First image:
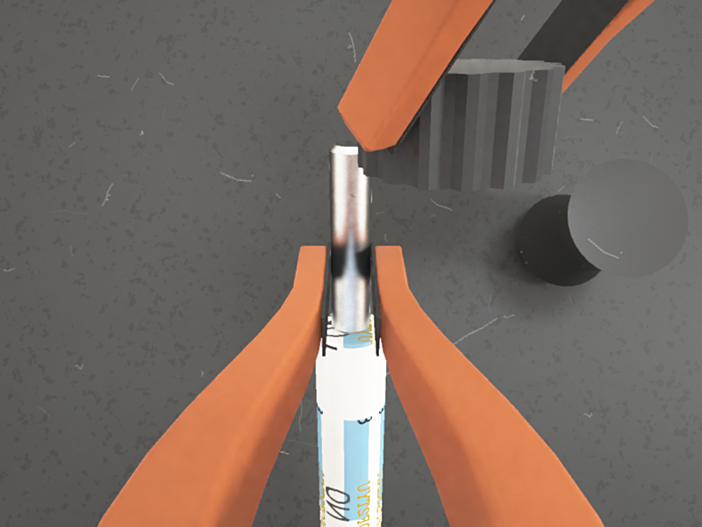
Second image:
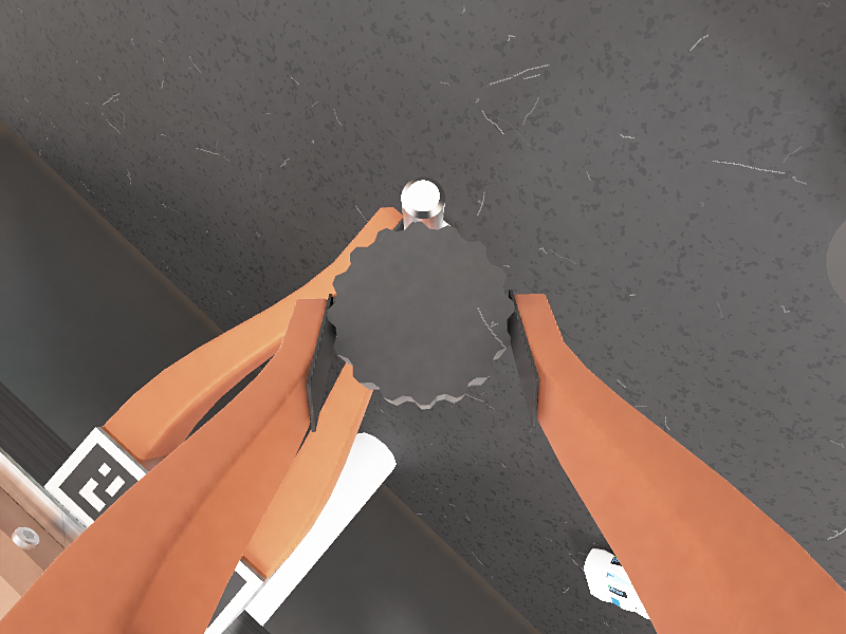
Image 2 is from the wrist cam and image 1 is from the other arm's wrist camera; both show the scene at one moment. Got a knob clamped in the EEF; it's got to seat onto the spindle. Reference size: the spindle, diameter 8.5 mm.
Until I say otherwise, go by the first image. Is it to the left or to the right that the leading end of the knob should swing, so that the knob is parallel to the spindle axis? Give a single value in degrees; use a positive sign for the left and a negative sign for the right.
1
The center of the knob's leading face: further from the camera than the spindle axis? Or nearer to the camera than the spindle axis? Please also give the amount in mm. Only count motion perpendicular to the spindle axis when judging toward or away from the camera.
Nearer, 18.1 mm
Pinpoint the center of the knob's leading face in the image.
(452,164)
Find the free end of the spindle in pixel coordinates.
(350,143)
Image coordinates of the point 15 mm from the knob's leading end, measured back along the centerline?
(457,66)
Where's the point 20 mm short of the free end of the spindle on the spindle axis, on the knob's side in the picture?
(350,31)
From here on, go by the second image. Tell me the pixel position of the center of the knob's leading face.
(422,326)
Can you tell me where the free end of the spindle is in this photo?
(423,195)
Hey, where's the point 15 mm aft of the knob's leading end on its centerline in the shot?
(420,311)
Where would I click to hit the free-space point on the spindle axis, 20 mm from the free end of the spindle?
(423,153)
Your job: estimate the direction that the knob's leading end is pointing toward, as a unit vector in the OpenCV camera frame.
[0.02, 0.18, 0.98]
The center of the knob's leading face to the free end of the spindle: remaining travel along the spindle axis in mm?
0.5 mm
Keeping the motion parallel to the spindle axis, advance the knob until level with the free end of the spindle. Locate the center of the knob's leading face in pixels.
(422,326)
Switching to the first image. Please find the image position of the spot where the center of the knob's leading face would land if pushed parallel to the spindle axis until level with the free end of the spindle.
(452,168)
